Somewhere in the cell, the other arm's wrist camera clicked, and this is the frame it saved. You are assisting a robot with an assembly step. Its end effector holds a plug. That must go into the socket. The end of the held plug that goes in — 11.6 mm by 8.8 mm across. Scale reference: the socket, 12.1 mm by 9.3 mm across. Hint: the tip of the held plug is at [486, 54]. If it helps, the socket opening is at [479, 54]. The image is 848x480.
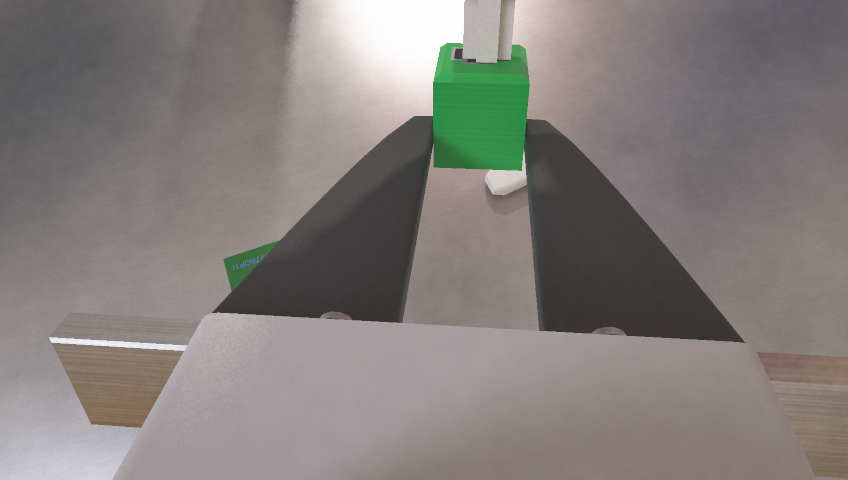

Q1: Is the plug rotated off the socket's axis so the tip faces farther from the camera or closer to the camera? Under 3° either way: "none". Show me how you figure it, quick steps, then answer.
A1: If it were straight, the plug would be seen about 70° from end-on
It's seen about 70° from end-on
Its tail end leans 70 - 70 = 0°
Answer: none
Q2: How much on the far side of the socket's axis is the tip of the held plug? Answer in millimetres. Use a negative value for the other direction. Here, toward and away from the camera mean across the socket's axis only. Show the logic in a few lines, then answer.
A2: Tip at [486, 54], socket at [479, 54]
Gap along the axis ≈ 0.2 mm
Pushed straight in, it lands at [486, 55]
Its miss has a component of 1.3 px closer to the camera
Scale that way ≈ 1.46 px/mm
Offset = 1.3 / 1.46 = 0.9 mm
Answer: -0.9
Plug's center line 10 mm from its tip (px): [488, 13]
